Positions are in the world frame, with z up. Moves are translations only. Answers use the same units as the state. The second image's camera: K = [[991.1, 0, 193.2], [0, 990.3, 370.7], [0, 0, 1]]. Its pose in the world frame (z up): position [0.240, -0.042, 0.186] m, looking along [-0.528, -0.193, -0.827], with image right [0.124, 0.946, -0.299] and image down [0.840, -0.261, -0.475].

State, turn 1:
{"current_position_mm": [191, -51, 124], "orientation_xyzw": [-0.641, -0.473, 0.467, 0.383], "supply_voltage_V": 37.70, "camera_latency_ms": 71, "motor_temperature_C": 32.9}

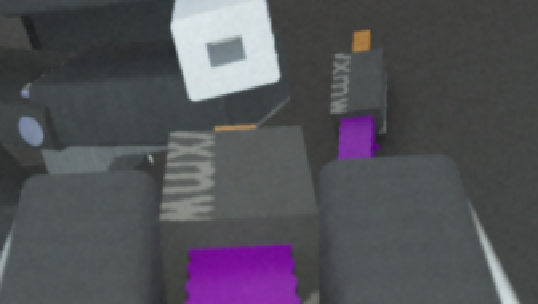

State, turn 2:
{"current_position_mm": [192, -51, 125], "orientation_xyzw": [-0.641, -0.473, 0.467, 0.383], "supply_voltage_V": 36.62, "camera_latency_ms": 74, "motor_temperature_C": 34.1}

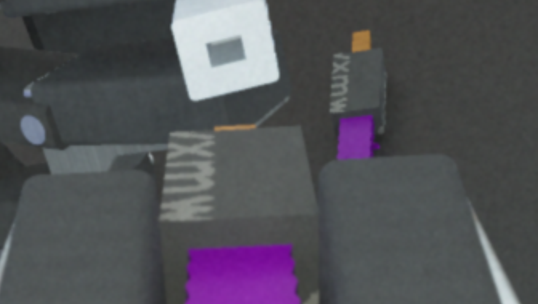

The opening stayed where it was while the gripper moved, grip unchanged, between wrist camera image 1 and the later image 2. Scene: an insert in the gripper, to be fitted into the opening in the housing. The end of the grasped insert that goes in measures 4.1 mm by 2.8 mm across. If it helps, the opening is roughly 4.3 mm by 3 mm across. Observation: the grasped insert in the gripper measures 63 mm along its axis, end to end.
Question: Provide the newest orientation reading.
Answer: [-0.641, -0.473, 0.467, 0.383]
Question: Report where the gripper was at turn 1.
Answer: [191, -51, 124]
